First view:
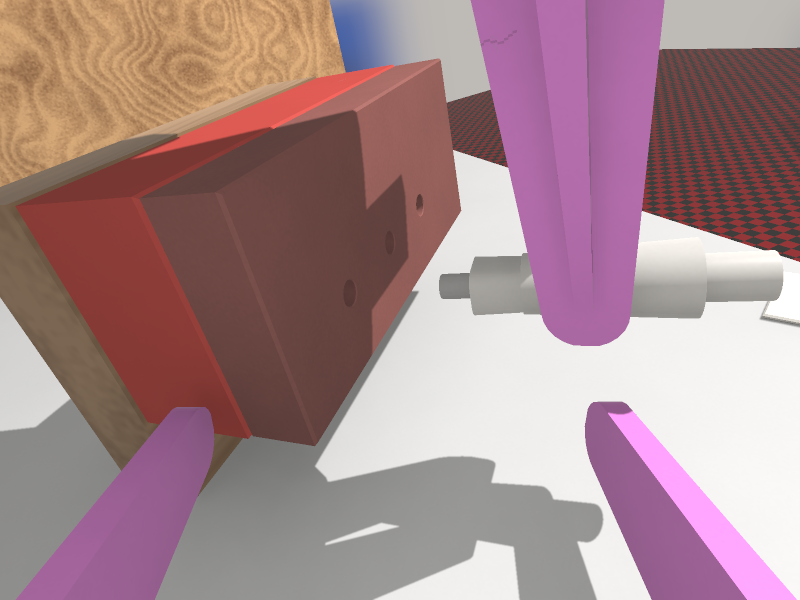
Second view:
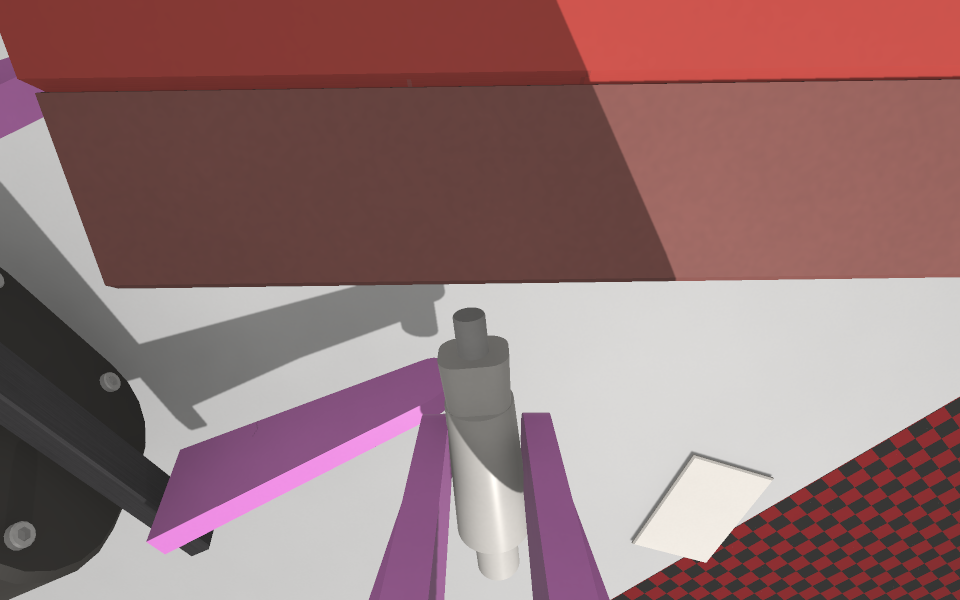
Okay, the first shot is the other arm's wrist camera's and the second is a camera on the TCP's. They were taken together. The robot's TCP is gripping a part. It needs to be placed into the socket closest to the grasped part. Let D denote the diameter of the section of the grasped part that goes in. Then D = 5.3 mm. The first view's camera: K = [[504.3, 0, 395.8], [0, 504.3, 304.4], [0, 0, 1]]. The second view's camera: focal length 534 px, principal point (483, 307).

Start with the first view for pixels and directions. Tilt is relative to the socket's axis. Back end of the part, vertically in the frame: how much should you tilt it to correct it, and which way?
3°, down
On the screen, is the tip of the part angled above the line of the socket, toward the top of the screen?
No
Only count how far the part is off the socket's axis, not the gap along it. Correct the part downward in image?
Yes
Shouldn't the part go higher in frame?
No
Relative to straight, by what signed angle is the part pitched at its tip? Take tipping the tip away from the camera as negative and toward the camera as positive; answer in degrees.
+4°
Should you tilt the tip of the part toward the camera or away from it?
away
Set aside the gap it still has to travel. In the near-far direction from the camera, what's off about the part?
It's too far from the camera.
